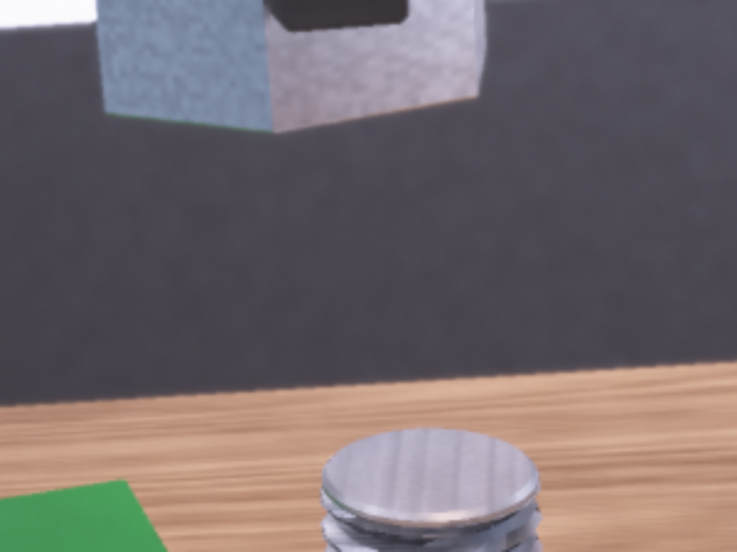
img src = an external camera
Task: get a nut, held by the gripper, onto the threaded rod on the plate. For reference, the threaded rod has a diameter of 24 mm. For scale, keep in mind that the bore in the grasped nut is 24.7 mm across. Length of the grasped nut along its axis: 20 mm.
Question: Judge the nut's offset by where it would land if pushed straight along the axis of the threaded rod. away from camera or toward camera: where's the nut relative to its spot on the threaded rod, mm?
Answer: away from camera, 12 mm

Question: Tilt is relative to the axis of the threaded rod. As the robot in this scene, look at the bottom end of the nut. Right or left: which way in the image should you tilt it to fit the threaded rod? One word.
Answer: left

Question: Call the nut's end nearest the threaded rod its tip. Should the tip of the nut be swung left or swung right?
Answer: It should be swung left.

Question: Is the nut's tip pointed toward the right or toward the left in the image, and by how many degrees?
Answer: Toward the right, 1.8°

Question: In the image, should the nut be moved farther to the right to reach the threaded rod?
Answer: Yes

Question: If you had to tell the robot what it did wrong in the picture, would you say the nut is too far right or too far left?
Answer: I'd say it's too far left.

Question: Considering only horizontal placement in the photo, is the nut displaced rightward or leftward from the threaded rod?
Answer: It's displaced leftward.
